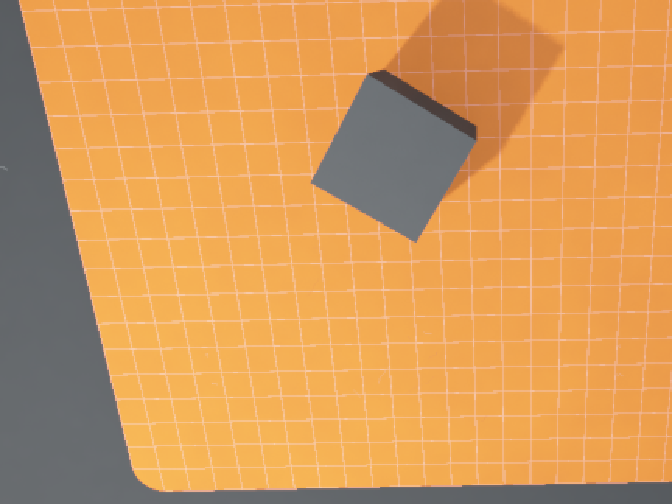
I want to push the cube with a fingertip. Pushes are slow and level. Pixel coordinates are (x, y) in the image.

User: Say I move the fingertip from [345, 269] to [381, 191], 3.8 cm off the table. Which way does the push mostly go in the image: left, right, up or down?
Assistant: up

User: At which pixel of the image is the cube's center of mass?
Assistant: [399, 152]

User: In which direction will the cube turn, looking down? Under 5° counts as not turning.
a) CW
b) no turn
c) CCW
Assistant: b
